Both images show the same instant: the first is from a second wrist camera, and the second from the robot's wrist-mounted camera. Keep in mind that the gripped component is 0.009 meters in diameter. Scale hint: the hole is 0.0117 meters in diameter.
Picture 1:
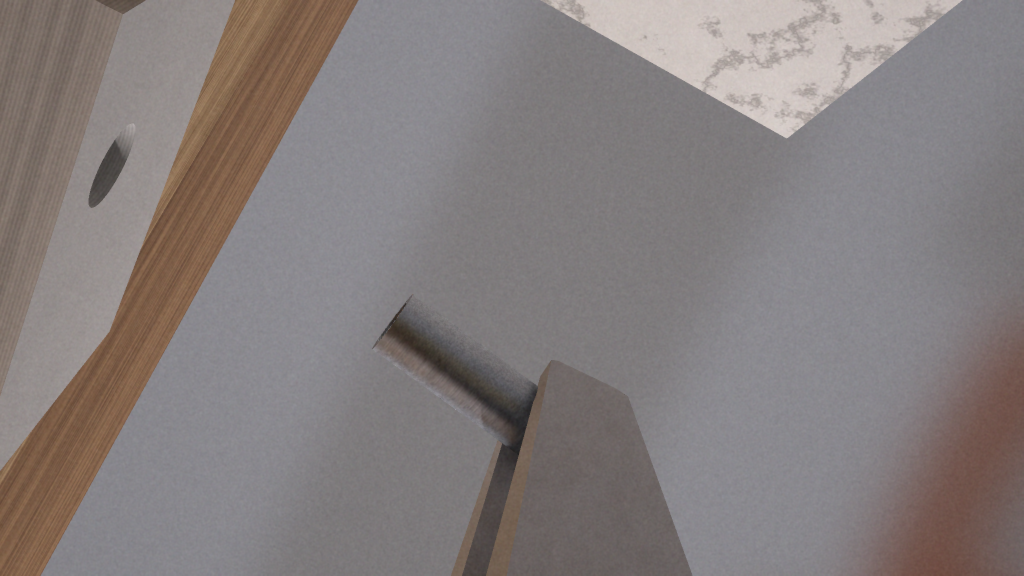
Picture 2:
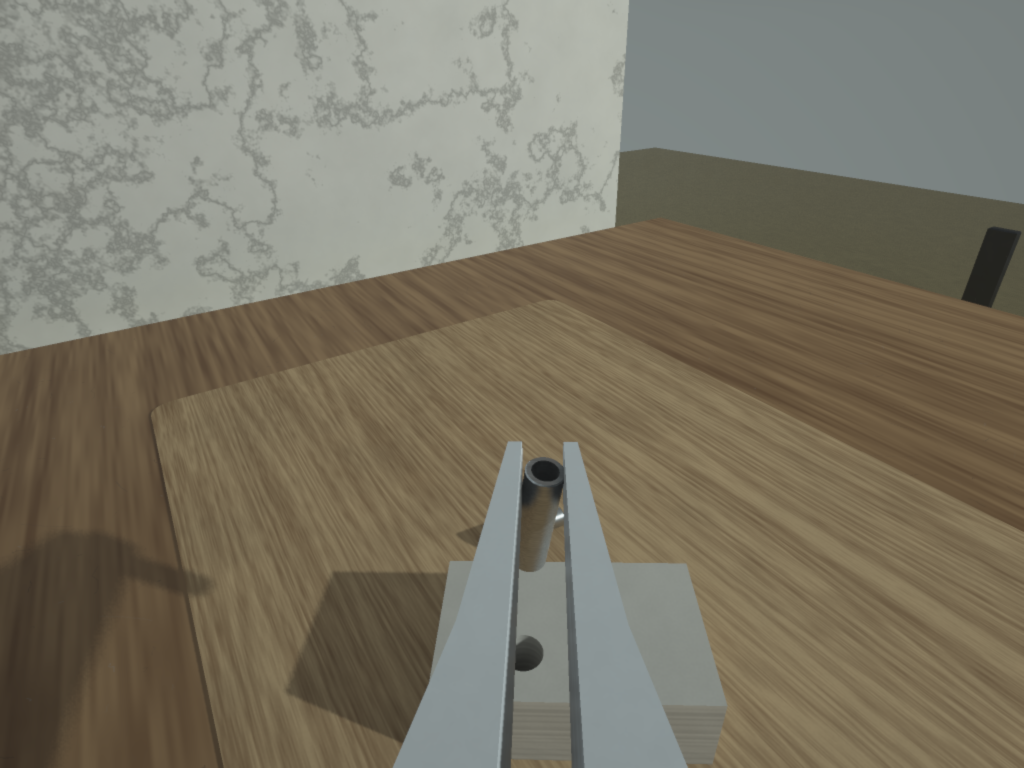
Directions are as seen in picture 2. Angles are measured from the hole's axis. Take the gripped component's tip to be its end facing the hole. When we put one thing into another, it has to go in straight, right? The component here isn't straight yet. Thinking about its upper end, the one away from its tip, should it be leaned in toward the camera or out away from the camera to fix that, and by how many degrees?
Out away from the camera, 8 degrees.
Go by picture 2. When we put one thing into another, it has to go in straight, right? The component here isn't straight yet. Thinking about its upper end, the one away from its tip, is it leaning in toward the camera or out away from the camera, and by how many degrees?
In toward the camera, 8 degrees.
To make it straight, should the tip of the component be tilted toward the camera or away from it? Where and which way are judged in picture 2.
The tip should be tilted 8° toward the camera.
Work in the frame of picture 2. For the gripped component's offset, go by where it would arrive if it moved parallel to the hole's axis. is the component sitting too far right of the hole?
yes
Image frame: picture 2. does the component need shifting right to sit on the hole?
no
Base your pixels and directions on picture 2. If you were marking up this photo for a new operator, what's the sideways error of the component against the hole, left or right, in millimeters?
Right, 2 mm
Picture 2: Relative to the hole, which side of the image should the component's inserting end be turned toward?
Right
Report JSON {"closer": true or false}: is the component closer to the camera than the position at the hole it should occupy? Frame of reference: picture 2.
{"closer": true}
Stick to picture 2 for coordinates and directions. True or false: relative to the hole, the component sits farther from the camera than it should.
False
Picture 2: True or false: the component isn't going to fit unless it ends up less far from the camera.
False
